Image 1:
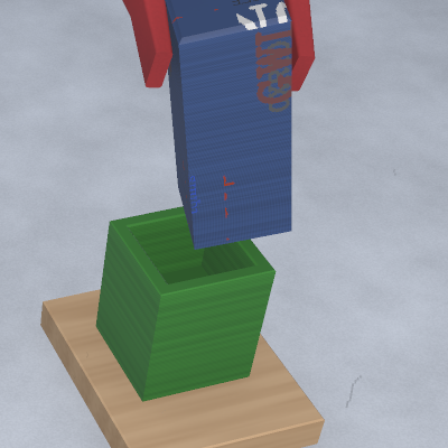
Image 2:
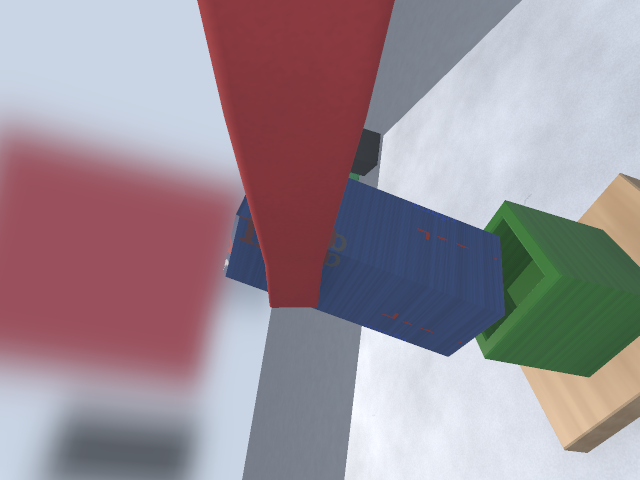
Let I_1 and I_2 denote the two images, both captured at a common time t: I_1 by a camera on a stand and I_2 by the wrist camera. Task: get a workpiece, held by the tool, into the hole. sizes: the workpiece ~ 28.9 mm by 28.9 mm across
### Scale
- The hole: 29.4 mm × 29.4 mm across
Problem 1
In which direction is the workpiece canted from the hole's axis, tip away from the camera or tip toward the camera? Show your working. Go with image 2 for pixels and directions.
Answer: If it were straight, the workpiece would be seen about 53° from end-on
It's seen about 64° from end-on
Its tail end leans 64 - 53 = 11° away from the camera, so its tip points toward the camera
=> Toward
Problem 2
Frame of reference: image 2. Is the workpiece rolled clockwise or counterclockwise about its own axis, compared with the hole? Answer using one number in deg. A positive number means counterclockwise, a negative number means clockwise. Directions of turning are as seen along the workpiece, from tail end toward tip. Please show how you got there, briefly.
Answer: Across its tip, its midline runs from [476, 266] to [477, 335]
Matched to the hole, that would run from [470, 272] to [484, 329]
So it's rolled about 15° clockwise
=> -15
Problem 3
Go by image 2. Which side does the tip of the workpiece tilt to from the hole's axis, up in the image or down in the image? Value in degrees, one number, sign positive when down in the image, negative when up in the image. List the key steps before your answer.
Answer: Tip at [476, 298]
50 mm back along its center line: [327, 242]
If it were straight, that would be at [327, 265]
The difference has a component of 21.7 px up in the image
At about 3.44 px/mm, that's 21.7 / 3.44 = 6.3 mm
Its tail end leans asin(6.3 / 50) = 7° that way, so its tip points down in the image
=> +7
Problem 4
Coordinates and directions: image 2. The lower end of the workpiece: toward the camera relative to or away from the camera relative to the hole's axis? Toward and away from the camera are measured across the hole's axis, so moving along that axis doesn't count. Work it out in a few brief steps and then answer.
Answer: Image 2: tip at [476, 298], hole at [494, 277]
Image 1: tip at [233, 211], hole at [191, 244]
Let g be the gap along the axis, d the offset away from image 2's camera, and s the offset downward in image 2
s ≈ 8.1 mm
In image 2 it looks 3.3 mm out along the axis: 0.78 g + 0.62 d - 0.02 s = 3.3
In image 1 it looks 12.0 mm out along the axis: 0.79 g - 0.57 d - 0.22 s = 12.0
Solving: g = 11.3 mm, d = -8.6 mm
=> Toward
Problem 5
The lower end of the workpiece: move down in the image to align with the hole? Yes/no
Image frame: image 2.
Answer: No
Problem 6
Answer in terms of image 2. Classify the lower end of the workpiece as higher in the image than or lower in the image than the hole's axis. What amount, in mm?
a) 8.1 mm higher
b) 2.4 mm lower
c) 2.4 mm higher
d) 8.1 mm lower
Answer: d
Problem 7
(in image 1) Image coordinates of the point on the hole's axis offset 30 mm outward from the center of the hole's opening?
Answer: [206, 164]
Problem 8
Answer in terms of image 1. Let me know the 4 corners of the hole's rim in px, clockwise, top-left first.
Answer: [128, 225], [212, 208], [255, 264], [168, 282]
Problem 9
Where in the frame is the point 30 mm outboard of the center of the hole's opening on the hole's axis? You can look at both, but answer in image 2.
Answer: [416, 258]
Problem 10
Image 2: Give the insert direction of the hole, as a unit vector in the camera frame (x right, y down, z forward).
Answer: [0.94, 0.22, 0.28]
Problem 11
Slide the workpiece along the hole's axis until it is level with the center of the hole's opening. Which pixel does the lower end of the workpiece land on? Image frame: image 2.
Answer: [506, 305]
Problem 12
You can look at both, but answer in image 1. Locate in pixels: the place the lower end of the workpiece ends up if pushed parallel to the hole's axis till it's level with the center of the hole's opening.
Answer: [227, 240]
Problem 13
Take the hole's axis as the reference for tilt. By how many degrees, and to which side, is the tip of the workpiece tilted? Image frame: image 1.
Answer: 11° to the right
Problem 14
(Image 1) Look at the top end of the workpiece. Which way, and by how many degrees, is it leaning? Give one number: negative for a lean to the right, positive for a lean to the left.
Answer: +11°
